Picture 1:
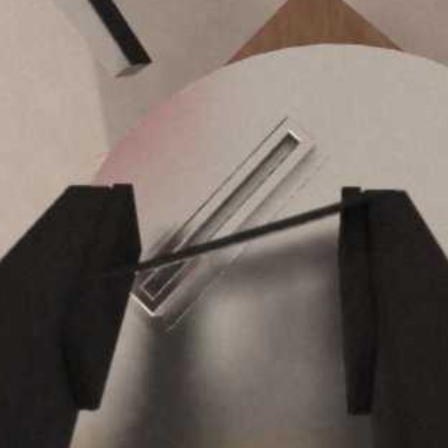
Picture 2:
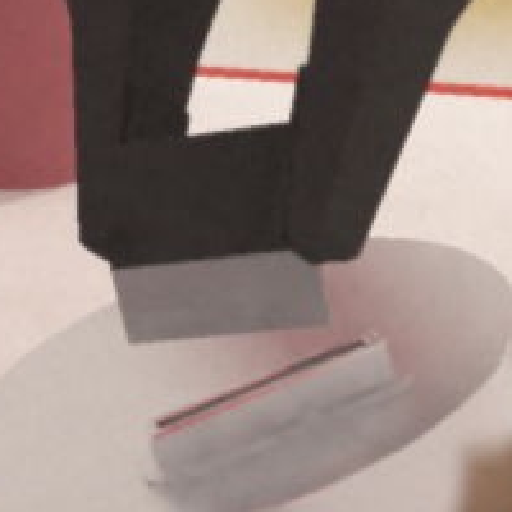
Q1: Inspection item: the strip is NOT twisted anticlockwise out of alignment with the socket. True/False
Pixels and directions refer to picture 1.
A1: True

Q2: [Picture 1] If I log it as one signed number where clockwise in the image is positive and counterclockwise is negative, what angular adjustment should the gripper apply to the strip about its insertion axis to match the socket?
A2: -31°

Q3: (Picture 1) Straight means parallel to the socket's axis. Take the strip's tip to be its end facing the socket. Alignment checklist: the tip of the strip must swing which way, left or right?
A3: left

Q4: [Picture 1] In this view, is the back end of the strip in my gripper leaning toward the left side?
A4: Yes

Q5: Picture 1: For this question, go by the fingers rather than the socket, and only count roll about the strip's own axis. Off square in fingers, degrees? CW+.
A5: -17°

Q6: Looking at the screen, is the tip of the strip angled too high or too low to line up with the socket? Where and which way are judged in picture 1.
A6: Too high

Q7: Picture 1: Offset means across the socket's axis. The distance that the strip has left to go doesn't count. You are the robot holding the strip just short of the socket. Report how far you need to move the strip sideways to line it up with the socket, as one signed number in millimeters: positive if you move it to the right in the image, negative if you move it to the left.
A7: -5.5 mm

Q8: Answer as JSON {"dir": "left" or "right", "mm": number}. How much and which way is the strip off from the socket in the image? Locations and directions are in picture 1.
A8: {"dir": "right", "mm": 5.5}

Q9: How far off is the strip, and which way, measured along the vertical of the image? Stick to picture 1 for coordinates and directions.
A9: 3.5 mm toward the bottom
